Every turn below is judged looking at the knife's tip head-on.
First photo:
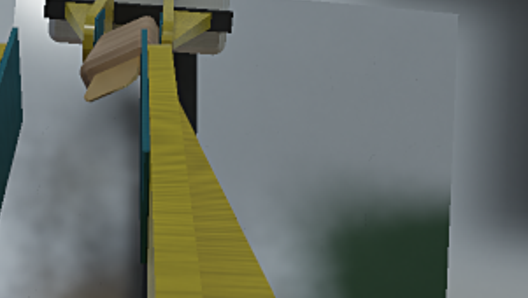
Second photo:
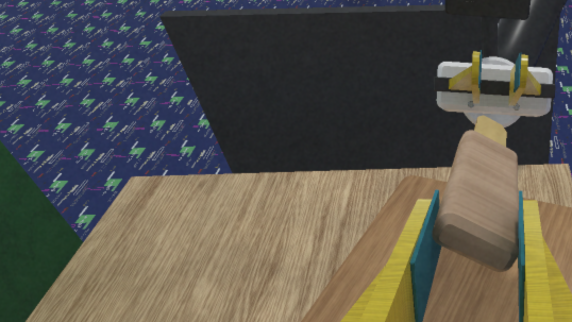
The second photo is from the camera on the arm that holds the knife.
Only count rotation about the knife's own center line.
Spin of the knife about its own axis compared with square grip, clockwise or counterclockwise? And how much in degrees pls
Counterclockwise, 28°
